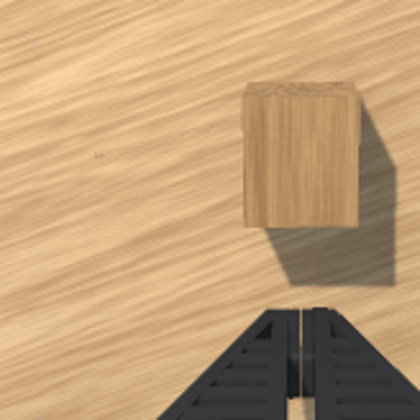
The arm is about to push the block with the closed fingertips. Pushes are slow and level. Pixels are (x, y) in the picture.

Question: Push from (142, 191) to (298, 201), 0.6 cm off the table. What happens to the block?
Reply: It slides, and turns counterclockwise by about 50° (seen from above).
